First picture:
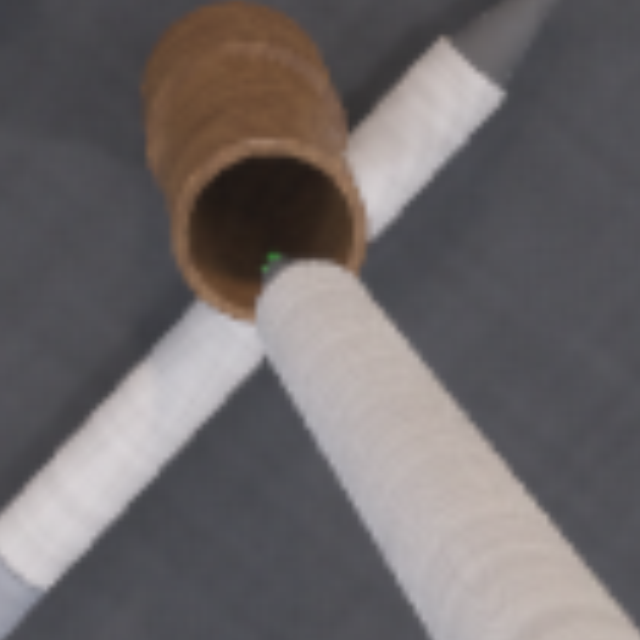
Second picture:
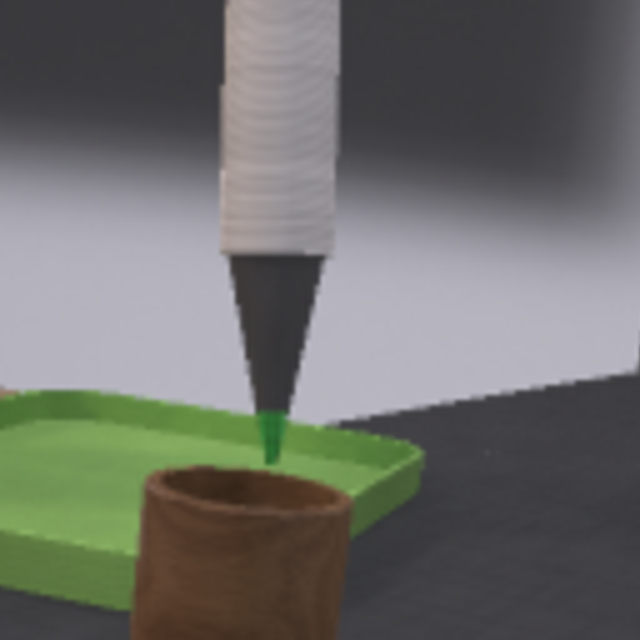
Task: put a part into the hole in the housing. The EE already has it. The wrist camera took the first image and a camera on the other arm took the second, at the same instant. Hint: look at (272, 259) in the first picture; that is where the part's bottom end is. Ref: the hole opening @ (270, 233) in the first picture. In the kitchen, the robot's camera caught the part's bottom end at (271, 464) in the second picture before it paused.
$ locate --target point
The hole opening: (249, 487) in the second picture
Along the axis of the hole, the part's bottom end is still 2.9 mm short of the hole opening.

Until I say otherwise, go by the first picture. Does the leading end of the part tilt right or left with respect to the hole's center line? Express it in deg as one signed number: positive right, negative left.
-7
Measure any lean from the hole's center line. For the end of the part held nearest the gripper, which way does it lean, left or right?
right
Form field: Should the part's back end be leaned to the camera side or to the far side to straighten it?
The back end should be leaned 3° to the far side.
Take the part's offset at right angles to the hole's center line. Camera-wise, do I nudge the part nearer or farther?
nearer
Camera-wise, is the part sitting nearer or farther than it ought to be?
farther
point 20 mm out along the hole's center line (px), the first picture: (286, 294)
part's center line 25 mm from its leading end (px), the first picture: (316, 323)
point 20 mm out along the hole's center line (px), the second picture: (270, 309)
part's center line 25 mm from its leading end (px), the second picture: (276, 239)
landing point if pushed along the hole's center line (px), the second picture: (268, 489)
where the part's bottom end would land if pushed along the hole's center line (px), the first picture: (270, 250)
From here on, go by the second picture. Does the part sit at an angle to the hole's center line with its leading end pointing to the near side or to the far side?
near side
